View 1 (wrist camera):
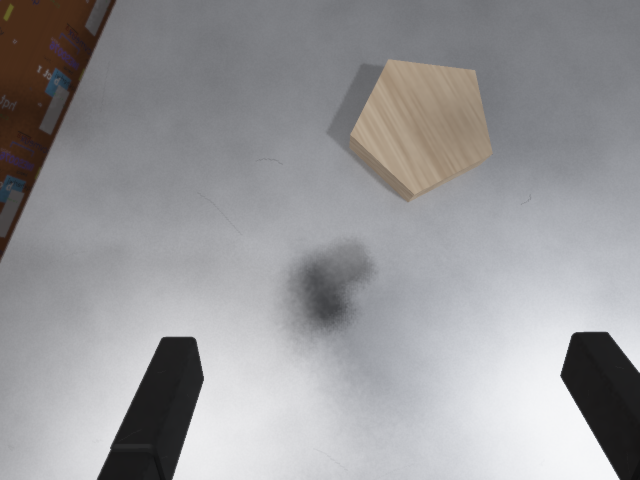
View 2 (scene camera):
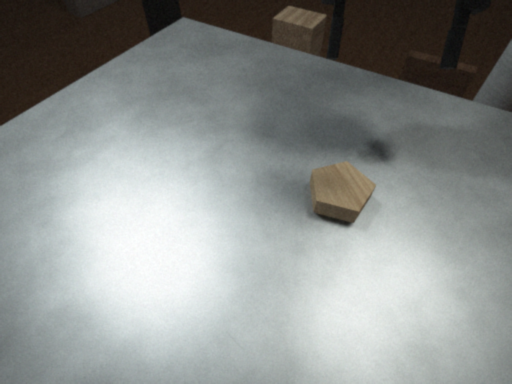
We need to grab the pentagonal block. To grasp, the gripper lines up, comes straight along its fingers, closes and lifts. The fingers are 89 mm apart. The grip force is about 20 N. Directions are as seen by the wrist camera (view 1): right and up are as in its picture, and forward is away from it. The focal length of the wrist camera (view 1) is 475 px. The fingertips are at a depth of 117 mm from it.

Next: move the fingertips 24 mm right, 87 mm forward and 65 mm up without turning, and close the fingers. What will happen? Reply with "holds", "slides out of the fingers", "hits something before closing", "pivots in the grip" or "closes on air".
holds

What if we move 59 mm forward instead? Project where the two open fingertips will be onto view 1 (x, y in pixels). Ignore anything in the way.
(240, 319) and (481, 315)

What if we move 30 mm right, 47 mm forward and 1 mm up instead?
(321, 322) and (582, 319)

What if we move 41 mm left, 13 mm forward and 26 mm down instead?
(62, 442) and (386, 440)

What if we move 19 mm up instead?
(200, 282) and (564, 276)

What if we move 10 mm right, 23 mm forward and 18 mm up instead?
(252, 277) and (557, 272)
